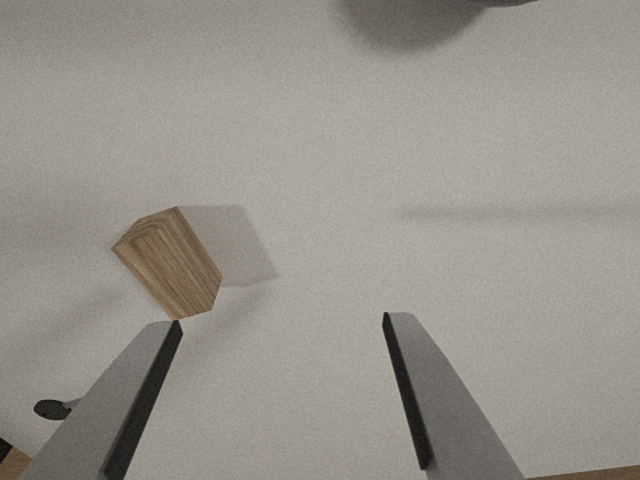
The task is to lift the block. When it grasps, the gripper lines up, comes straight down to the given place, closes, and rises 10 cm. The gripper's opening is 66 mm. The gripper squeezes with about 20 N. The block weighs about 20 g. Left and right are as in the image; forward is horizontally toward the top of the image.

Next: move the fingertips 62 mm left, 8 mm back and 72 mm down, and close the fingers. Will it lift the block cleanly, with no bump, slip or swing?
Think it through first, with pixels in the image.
Open fingertips: (109, 235) and (236, 231)
Their height above the table: 5 mm
Way in: clear.
The fingers overlap it by 23 mm from their tips.
Width at the pads: 25 mm
Once gripped, the pads press on it about 10° from head-on.
Weight: about 20 g
Center of mass: (174, 264), 15 mm horizontally from the middle of where it's gripped
The pads can hold that.
Answer: Yes.
